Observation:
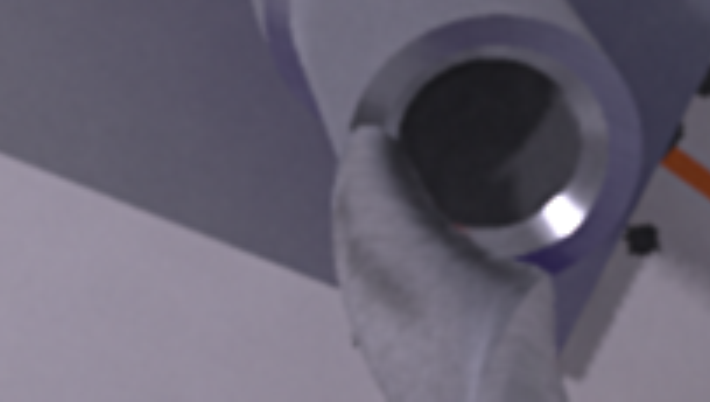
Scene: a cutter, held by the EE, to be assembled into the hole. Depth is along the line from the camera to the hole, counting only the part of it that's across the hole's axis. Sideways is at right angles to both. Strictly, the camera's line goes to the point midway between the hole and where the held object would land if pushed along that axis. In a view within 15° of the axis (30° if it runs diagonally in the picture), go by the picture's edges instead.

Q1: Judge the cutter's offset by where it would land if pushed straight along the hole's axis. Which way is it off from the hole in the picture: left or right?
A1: Left

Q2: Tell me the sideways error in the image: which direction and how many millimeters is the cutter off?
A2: Left, 7.8 mm

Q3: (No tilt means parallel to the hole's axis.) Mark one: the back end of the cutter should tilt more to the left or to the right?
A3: left

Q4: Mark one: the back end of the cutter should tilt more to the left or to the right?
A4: left
